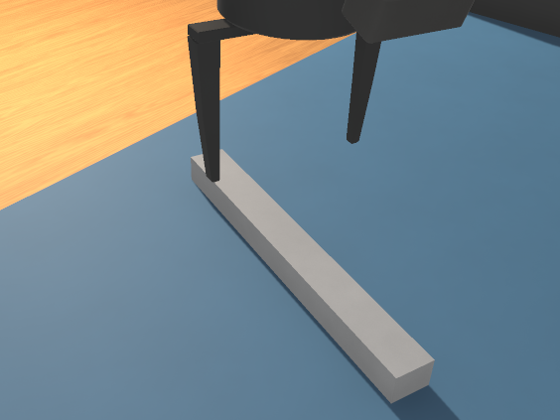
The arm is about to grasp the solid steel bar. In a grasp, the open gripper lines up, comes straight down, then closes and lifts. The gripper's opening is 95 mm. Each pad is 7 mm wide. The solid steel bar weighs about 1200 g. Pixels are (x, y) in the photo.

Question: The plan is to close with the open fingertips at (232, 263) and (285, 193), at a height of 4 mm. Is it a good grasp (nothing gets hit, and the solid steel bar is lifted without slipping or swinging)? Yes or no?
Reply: No
